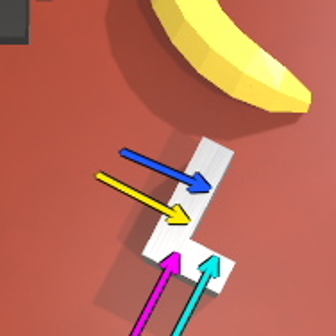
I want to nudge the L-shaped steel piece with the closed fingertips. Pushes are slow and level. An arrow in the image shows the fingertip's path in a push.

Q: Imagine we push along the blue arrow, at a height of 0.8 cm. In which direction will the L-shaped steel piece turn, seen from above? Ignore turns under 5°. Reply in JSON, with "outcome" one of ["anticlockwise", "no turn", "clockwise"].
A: {"outcome": "clockwise"}
